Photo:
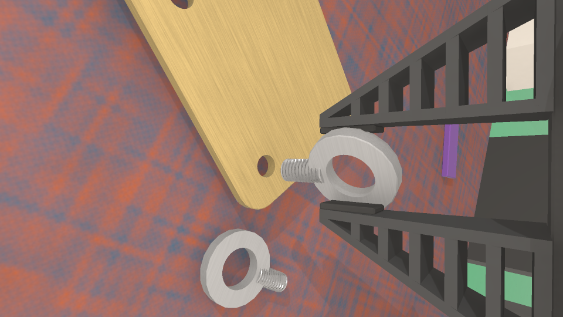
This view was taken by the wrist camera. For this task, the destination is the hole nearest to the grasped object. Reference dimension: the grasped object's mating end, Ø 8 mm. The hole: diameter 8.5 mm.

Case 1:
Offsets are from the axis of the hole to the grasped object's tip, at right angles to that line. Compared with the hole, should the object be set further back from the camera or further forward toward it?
Further back
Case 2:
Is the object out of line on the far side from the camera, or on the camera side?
On the camera side, 0.8 mm.
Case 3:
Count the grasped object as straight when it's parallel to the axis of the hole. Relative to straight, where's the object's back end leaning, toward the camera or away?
It's leaning away from the camera.
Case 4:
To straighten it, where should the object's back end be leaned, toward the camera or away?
It should be leaned toward the camera.
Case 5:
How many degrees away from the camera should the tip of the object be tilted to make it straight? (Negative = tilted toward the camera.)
13°
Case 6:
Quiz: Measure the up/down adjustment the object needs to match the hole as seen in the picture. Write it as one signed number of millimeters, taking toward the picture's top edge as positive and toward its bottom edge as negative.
+1.1 mm
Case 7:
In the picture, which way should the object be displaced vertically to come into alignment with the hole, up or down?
Up
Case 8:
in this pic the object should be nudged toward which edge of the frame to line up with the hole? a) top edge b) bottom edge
a
